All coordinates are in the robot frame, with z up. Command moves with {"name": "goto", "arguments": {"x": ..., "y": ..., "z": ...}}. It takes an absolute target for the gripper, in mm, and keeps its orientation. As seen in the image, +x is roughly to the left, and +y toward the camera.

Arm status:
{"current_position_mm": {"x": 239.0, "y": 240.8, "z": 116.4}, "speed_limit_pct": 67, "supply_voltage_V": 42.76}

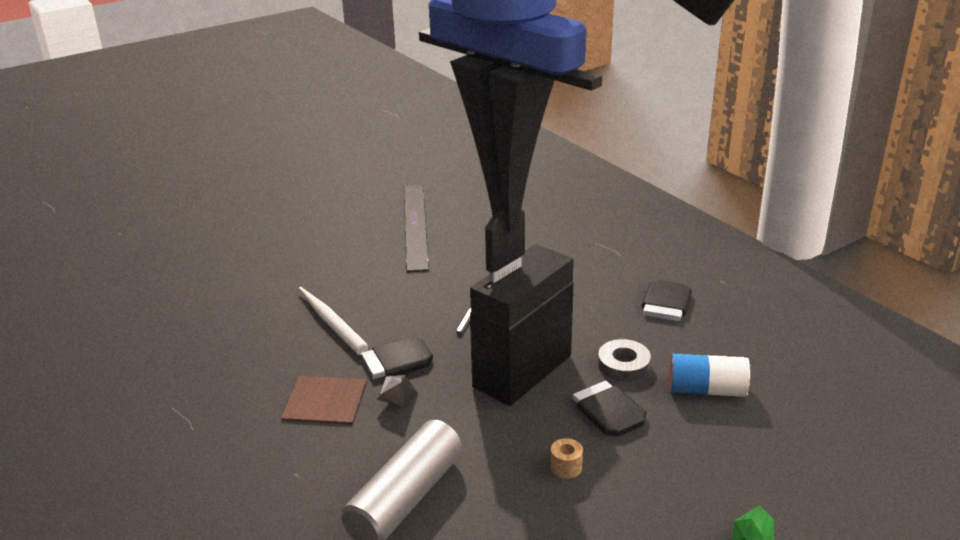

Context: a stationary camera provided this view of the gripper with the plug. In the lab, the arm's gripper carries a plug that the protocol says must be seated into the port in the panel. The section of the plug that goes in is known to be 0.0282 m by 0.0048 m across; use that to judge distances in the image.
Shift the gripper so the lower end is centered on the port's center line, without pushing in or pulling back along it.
{"name": "goto", "arguments": {"x": 243.6, "y": 245.7, "z": 116.4}}
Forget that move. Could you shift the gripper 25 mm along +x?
{"name": "goto", "arguments": {"x": 264.0, "y": 240.8, "z": 116.4}}
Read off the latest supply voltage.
42.76 V
